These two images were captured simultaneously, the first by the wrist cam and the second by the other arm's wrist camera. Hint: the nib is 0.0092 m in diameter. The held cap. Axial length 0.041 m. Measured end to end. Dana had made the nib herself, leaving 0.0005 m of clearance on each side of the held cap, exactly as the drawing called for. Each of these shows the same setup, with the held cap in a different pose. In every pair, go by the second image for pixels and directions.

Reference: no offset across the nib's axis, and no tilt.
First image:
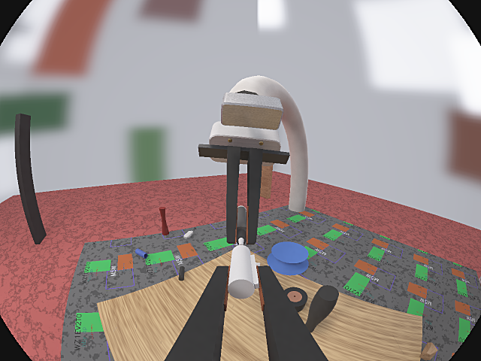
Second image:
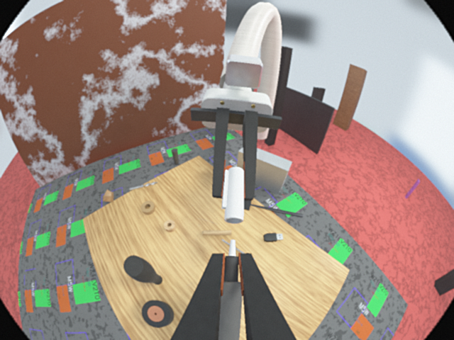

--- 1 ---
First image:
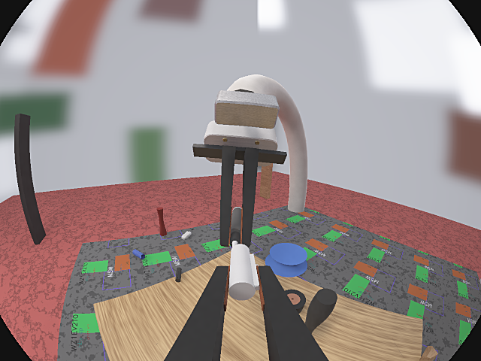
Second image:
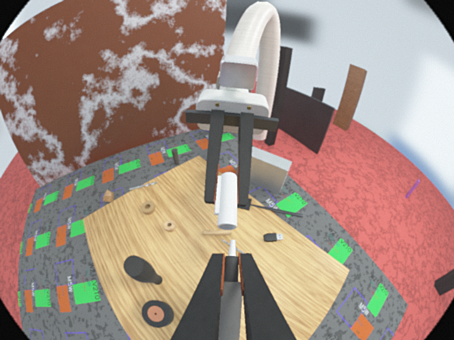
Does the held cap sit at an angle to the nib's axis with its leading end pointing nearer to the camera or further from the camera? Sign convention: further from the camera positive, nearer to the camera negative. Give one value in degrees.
-3
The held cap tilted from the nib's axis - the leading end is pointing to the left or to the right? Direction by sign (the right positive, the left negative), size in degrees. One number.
2
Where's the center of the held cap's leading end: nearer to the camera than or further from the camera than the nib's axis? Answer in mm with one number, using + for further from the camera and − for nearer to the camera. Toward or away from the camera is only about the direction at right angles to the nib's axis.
-2
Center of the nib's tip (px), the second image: x=232, y=240
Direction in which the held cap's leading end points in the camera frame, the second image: [-0.03, 0.75, -0.66]
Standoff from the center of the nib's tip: 8 mm

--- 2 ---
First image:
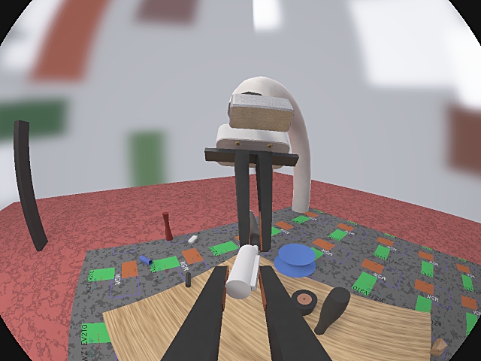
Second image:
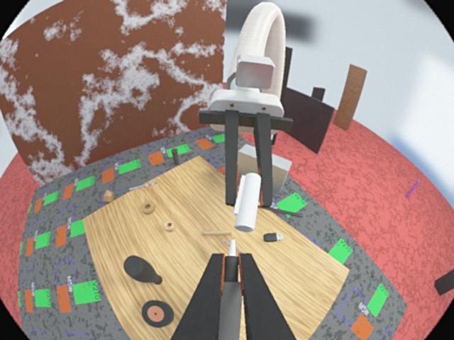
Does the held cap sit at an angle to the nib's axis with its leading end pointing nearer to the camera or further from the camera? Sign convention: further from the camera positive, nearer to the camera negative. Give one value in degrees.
-3
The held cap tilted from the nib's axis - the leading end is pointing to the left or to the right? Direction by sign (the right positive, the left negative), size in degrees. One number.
-9
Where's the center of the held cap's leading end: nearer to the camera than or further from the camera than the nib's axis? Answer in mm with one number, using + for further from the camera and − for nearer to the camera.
-3
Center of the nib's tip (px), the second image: x=232, y=240
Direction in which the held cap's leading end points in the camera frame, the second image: [-0.22, 0.75, -0.63]
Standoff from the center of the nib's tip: 7 mm

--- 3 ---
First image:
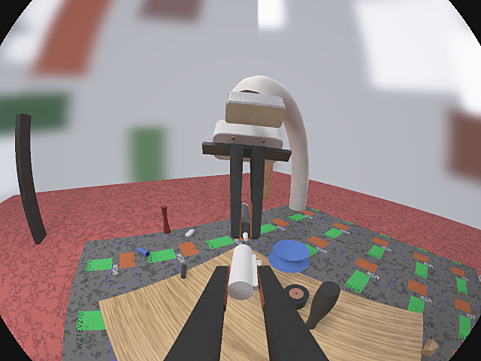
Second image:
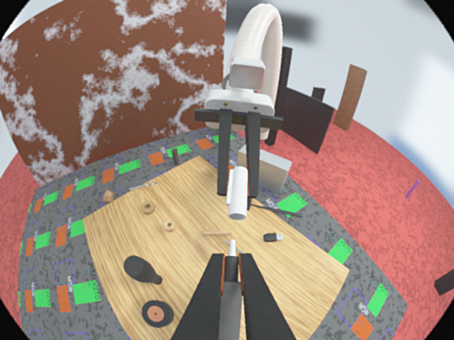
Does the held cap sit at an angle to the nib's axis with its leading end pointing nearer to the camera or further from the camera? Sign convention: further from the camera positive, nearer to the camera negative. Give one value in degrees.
-3
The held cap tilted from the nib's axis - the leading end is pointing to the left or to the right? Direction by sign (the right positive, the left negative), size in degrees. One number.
-2
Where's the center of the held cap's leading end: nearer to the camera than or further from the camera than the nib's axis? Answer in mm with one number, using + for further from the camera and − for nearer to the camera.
3
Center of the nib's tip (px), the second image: x=232, y=240
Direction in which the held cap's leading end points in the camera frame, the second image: [-0.09, 0.76, -0.64]
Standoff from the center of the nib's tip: 17 mm

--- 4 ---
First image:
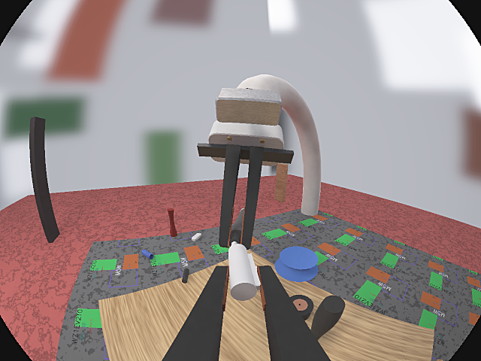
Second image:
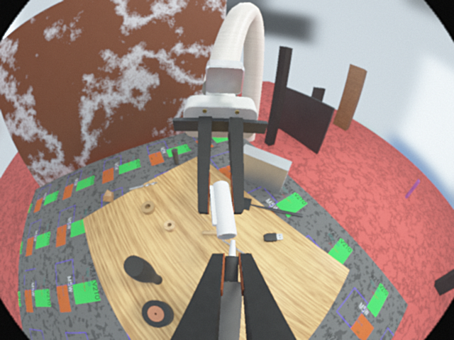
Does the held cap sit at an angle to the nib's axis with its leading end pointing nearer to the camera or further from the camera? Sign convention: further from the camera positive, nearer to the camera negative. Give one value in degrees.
-5
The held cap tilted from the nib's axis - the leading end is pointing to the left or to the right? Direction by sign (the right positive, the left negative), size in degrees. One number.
11
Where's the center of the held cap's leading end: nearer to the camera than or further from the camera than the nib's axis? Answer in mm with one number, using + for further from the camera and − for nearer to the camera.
0
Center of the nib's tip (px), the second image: x=232, y=240
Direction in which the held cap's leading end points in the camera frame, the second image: [0.13, 0.73, -0.67]
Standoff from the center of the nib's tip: 2 mm
